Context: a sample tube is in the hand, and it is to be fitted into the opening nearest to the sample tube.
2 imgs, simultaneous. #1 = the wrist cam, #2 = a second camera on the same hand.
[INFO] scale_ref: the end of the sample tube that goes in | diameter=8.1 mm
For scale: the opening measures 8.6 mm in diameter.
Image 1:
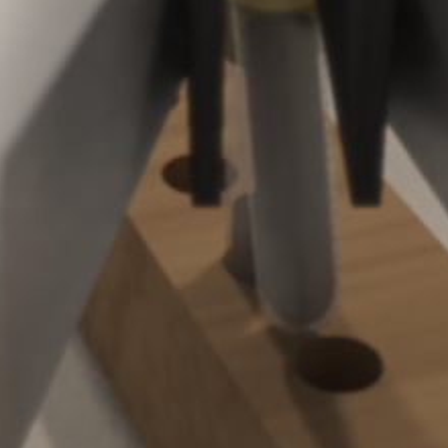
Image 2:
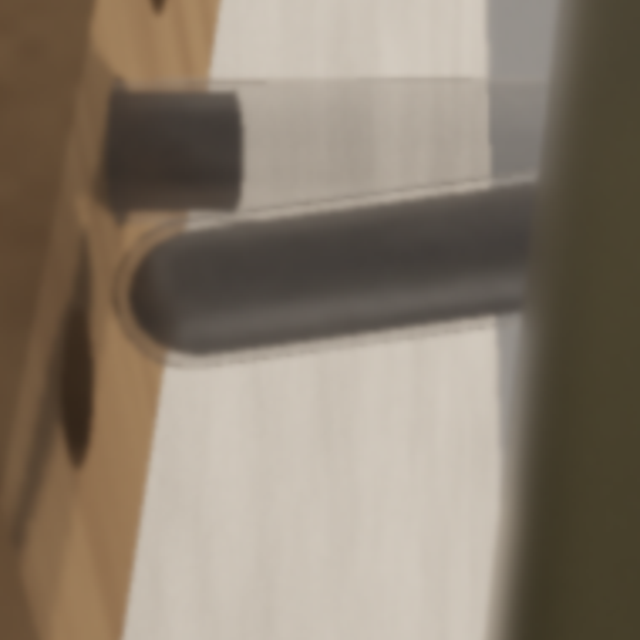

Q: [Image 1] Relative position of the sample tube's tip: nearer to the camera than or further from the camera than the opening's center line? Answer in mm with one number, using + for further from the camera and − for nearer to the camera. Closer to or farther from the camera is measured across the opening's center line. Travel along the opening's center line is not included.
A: 3.0

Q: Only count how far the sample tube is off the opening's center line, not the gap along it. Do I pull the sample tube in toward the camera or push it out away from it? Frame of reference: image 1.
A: Pull it in toward the camera, 3.0 mm.

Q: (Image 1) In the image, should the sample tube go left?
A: No

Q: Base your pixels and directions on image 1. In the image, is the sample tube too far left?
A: Yes

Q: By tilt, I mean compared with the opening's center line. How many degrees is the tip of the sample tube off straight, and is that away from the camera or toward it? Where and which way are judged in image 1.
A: 4°, toward the camera

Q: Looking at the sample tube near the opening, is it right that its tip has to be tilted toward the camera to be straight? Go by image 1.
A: No

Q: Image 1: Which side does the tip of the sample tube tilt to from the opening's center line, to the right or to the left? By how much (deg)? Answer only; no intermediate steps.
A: 6° right

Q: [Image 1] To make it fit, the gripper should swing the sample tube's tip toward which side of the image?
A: Left
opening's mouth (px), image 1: x=338, y=363
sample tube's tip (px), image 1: x=303, y=327
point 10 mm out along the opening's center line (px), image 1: x=343, y=277
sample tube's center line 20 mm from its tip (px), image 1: x=287, y=142
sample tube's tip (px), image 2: x=115, y=304
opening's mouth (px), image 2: x=78, y=388
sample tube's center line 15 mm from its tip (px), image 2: x=396, y=265
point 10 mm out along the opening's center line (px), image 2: x=268, y=386
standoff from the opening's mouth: 1.7 mm
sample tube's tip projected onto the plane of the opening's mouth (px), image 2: x=84, y=304
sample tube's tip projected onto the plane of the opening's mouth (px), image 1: x=302, y=341

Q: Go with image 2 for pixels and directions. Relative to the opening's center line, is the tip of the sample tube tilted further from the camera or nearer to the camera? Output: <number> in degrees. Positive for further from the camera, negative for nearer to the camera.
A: -2

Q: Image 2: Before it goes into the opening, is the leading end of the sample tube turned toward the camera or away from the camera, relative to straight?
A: toward
